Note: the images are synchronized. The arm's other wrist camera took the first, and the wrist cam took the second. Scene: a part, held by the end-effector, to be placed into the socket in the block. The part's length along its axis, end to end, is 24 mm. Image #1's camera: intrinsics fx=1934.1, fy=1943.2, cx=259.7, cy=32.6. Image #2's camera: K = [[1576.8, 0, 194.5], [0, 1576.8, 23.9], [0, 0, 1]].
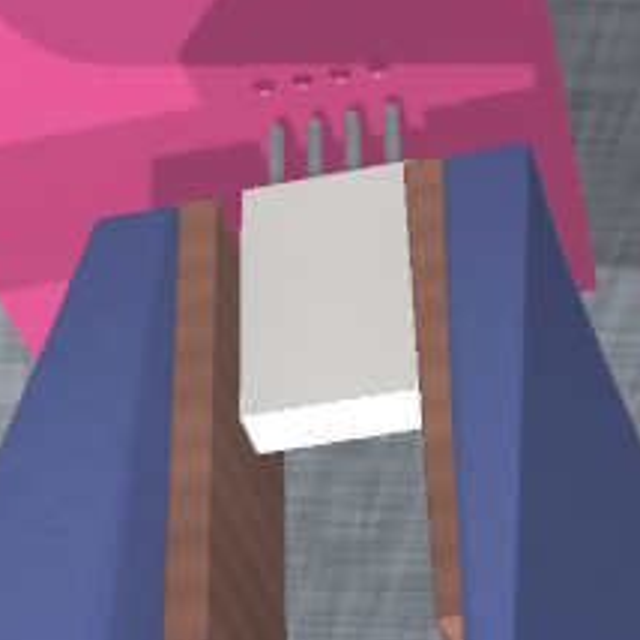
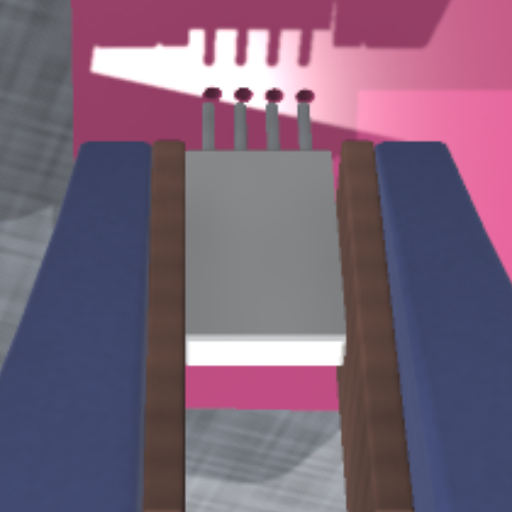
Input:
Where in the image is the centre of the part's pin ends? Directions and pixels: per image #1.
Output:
[332, 119]

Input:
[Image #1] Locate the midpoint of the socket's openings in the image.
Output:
[320, 78]

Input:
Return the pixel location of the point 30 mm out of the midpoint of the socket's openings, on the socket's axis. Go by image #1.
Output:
[345, 497]

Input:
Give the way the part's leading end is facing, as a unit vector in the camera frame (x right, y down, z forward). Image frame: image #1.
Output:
[0.00, -0.69, 0.72]

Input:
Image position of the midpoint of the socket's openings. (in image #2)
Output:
[258, 95]

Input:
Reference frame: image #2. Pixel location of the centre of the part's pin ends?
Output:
[255, 106]

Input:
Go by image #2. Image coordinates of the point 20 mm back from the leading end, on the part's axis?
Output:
[263, 311]

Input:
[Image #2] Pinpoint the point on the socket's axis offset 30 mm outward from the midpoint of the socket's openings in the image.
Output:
[272, 388]

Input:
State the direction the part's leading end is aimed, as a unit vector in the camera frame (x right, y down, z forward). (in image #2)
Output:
[0.00, -0.69, 0.72]

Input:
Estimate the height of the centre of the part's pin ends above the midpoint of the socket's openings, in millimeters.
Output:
3 mm

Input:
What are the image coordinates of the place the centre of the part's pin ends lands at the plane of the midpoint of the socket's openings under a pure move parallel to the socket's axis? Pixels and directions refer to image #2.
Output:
[254, 84]

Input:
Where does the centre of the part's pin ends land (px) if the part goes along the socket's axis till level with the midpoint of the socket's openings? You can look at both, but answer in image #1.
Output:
[330, 88]

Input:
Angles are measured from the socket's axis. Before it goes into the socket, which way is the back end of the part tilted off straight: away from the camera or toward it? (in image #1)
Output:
The back end is tilted 5° toward the camera.

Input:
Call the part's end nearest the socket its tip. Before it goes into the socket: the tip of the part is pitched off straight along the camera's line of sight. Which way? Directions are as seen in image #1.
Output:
Away from the lens

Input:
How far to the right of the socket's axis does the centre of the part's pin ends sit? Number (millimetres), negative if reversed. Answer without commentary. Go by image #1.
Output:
1

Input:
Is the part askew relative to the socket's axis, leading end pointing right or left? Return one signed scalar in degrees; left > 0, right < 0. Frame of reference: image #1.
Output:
-1

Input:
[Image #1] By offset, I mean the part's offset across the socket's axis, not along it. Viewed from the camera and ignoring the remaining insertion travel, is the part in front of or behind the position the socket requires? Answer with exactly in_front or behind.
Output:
behind
